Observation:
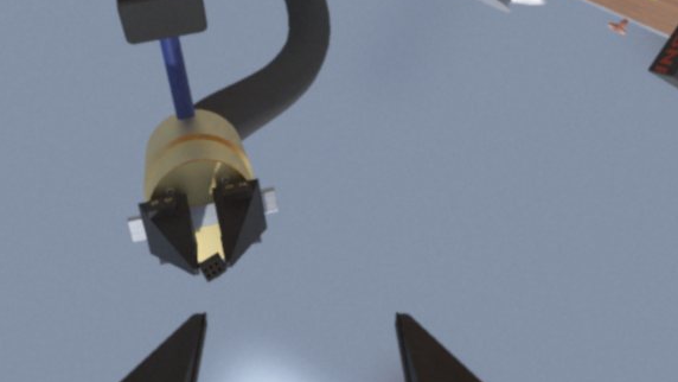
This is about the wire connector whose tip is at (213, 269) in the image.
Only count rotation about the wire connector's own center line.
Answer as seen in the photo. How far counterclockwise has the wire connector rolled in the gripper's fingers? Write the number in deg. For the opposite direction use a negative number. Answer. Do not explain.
19
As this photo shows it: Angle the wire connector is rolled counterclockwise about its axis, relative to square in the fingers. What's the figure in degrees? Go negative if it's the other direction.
19
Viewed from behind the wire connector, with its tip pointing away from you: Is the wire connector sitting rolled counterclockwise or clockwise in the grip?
clockwise
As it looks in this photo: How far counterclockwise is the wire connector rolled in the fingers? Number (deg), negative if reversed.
19
